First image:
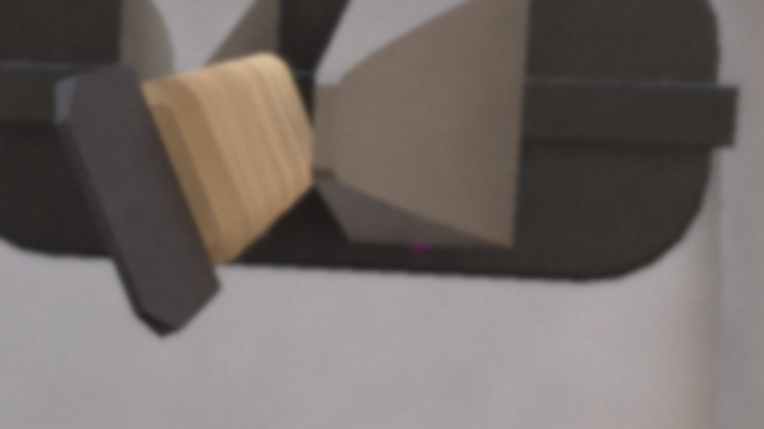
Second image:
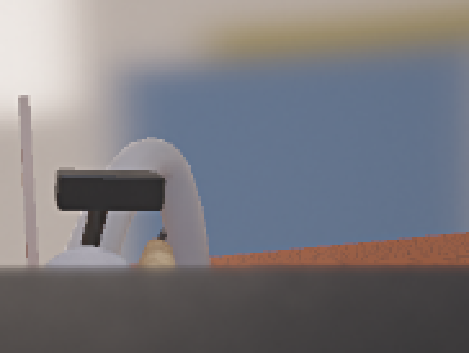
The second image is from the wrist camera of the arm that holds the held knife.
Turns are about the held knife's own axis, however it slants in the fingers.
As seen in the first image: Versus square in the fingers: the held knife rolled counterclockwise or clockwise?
Counterclockwise
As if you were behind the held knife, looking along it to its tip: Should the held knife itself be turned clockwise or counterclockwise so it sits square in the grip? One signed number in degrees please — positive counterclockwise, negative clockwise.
25
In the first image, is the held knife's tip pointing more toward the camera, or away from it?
Toward
